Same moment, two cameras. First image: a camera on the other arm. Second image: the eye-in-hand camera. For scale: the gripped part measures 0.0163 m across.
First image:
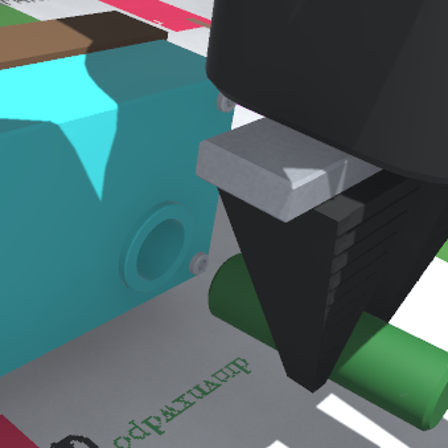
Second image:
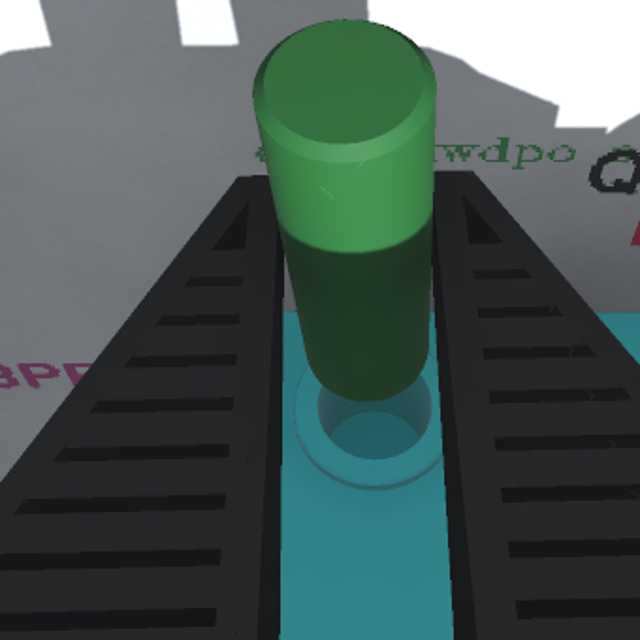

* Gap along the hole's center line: 20.3 mm
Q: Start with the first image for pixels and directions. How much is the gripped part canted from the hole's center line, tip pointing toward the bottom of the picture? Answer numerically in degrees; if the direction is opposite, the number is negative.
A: 3
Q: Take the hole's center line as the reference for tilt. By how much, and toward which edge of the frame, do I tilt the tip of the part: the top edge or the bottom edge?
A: 3° toward the top edge
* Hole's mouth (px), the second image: (374, 404)
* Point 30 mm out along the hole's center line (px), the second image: (374, 303)
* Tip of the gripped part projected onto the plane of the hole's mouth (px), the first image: (164, 245)
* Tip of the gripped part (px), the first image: (226, 283)
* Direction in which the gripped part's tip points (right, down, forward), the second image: [0.05, 0.55, 0.84]
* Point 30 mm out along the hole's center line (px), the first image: (255, 307)
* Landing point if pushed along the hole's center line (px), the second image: (368, 411)
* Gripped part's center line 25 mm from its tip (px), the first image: (317, 329)
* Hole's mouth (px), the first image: (161, 249)
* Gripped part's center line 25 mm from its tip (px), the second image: (358, 252)
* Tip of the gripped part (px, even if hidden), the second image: (367, 347)
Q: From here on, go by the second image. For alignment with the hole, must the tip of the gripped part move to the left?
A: No
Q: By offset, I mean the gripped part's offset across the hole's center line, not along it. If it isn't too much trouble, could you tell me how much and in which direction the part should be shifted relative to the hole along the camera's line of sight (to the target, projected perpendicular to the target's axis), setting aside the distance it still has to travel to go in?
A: 1.0 mm away from the camera
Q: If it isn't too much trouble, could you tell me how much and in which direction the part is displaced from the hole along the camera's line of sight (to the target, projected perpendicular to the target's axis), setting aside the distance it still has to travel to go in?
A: 1.0 mm toward the camera
